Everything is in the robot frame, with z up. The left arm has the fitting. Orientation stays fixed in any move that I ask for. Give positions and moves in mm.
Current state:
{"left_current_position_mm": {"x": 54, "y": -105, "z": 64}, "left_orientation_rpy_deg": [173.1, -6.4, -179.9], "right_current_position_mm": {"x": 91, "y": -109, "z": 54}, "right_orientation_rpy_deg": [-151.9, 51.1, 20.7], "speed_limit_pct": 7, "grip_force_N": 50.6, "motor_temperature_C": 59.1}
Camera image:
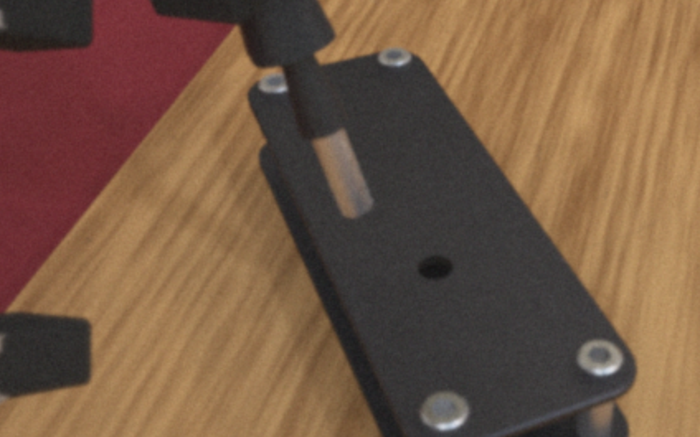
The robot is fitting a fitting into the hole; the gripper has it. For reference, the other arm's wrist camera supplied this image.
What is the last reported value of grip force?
50.6 N

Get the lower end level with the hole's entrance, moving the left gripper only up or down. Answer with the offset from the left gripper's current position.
{"x": 0, "y": 0, "z": -11}

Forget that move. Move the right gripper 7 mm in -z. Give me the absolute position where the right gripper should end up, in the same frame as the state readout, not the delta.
{"x": 91, "y": -109, "z": 47}
